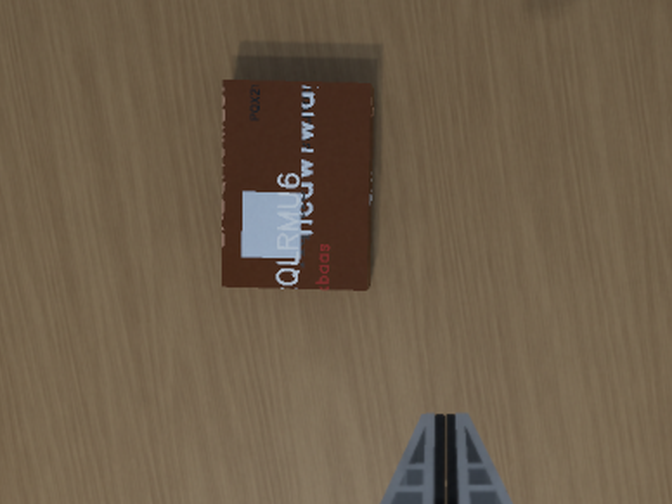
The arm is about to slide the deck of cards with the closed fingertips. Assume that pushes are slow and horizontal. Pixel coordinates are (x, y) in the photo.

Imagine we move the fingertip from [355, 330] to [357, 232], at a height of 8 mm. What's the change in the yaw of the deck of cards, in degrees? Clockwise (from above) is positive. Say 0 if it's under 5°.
-18
